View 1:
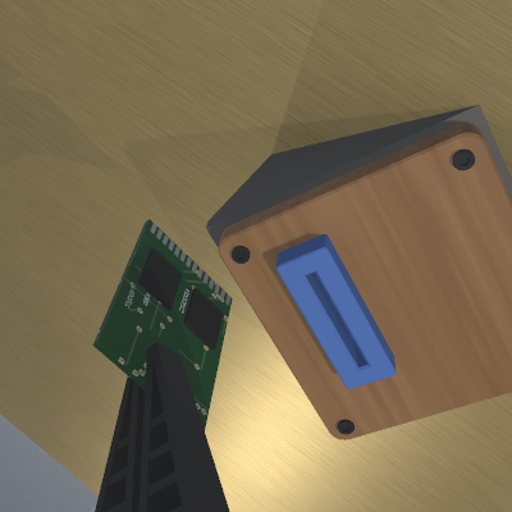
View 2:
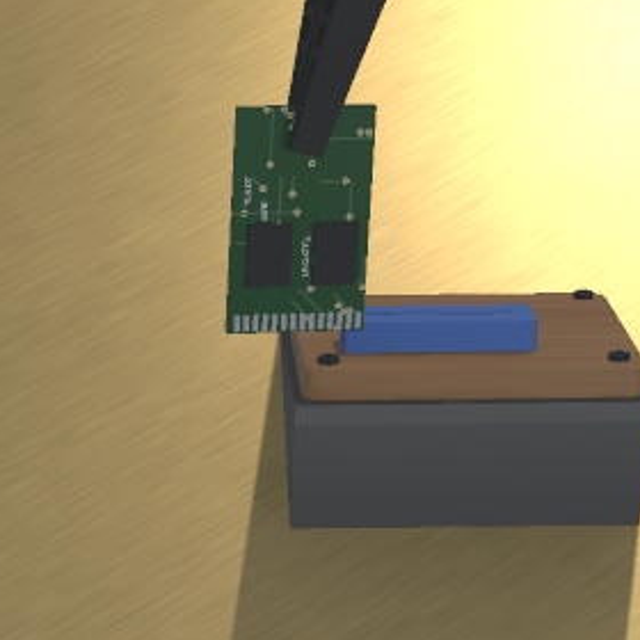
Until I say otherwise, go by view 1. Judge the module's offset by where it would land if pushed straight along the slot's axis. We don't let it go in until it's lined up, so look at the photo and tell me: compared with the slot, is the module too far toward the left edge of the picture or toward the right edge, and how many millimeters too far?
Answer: Toward the left edge, 37.8 mm

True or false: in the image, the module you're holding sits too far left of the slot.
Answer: True

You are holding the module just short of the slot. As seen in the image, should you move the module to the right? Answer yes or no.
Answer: Yes

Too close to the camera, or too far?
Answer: Too close.

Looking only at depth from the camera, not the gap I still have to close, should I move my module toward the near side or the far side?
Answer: Toward the far side.

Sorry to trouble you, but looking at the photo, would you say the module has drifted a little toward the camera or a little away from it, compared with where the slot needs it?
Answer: toward

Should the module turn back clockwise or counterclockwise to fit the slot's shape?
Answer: clockwise

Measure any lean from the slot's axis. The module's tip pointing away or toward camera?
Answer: toward
